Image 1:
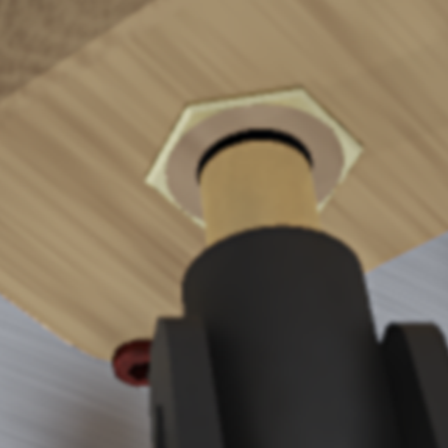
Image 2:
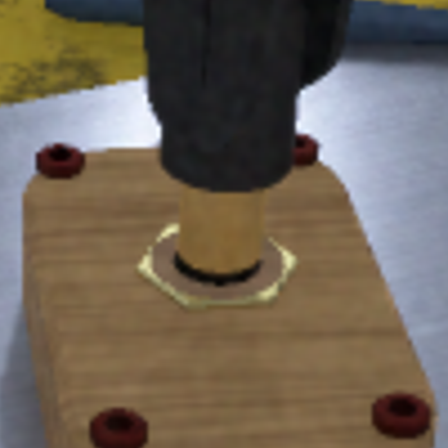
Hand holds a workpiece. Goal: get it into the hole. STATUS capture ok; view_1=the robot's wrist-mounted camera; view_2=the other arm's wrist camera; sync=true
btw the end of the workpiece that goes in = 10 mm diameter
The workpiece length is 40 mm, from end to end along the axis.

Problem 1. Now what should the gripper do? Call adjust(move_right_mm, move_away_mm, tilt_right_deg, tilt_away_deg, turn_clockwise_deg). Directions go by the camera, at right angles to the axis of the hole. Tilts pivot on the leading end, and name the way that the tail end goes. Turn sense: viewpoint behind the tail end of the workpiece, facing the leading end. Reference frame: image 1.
adjust(0.1, 0.1, 0, 0, 0)
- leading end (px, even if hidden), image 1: (253, 169)
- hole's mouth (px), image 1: (254, 168)
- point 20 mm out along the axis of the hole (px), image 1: (283, 341)
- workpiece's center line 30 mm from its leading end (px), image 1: (296, 443)
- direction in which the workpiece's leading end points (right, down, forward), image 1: [0.03, -0.69, 0.72]
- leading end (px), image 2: (218, 260)
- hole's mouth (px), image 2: (217, 261)
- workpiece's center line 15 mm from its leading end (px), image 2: (226, 151)
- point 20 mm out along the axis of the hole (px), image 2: (226, 116)
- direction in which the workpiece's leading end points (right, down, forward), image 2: [0.02, 0.82, 0.57]
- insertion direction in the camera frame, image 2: [0.02, 0.82, 0.57]
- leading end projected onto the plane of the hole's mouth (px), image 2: (218, 261)
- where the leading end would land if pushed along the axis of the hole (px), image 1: (253, 167)
